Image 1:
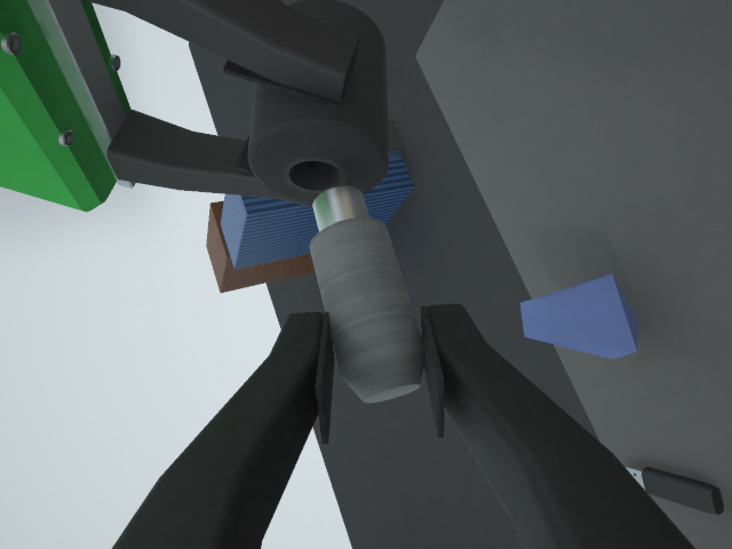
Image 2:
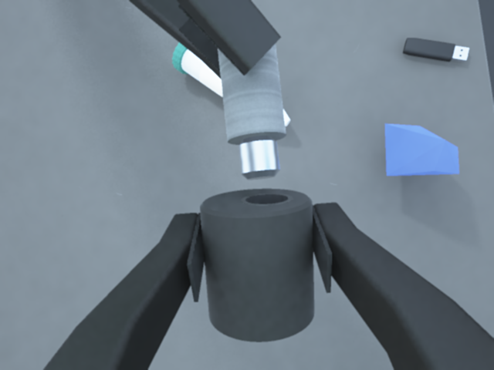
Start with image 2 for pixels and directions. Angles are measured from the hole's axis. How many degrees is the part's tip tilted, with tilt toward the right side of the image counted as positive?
4°
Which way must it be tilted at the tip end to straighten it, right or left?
left
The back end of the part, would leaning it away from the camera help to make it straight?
No
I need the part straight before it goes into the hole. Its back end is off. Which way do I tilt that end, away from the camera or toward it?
Toward the camera.
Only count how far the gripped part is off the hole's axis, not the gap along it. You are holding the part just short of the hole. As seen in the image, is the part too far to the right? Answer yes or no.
No
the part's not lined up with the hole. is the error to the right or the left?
to the left
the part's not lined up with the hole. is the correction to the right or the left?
to the right
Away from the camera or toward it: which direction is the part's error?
Away from the camera.
